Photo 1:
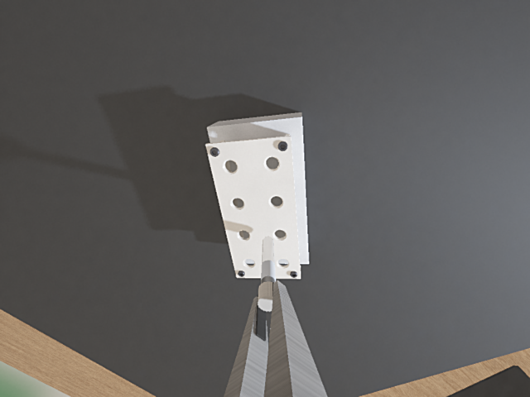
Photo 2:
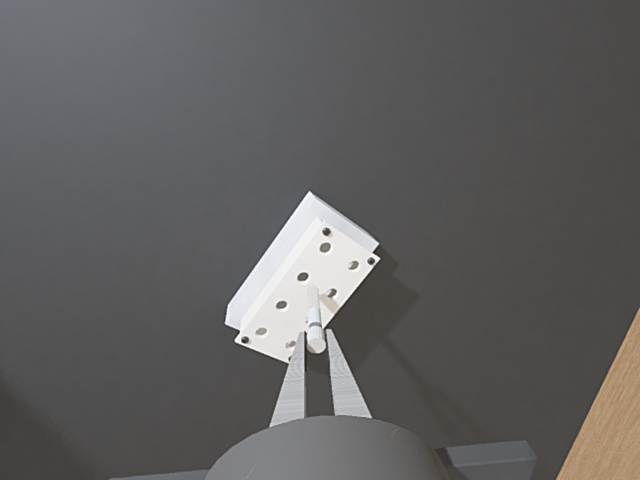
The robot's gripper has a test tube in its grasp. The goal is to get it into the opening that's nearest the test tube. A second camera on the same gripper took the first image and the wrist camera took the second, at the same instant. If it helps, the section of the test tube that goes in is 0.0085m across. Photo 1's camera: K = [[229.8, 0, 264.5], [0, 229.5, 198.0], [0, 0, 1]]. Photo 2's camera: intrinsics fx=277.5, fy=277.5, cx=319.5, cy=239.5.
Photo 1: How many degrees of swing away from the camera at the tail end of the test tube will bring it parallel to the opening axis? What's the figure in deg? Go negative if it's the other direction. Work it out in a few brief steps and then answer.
If it were straight, the test tube would be seen about 38° from end-on
It's seen about 32° from end-on
Its tail end leans 38 - 32 = 6° towards the camera, so its leading end points away from the camera
Answer: 6

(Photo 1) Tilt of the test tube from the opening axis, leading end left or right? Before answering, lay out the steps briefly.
Leading end at [268, 240]
50 mm back along its center line: [268, 290]
If it were straight, that would be at [256, 295]
The difference has a component of 10.3 px right
At about 1.82 px/mm, that's 10.3 / 1.82 = 5.7 mm
Its tail end leans asin(5.7 / 50) = 7° that way, so its leading end points left
Answer: left

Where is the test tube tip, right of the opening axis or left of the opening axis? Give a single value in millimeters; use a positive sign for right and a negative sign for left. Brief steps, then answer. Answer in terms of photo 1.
Leading end at [268, 240], opening at [279, 235]
Gap along the axis ≈ 8.7 mm
Pushed straight in, it lands at [269, 233]
Its miss has a component of 10.4 px left
Scale that way ≈ 1.29 px/mm
Offset = 10.4 / 1.29 = 8.1 mm
Answer: -8.1
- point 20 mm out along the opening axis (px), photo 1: [277, 252]
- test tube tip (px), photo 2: [312, 289]
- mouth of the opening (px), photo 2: [303, 278]
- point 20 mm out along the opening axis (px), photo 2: [307, 292]
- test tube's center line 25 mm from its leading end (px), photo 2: [314, 309]
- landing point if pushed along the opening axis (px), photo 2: [310, 284]

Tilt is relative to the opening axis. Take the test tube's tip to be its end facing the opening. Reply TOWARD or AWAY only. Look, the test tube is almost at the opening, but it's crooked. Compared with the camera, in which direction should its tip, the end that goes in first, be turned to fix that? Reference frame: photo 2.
TOWARD

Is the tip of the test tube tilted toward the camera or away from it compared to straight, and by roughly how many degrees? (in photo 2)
Away from the camera, 3°
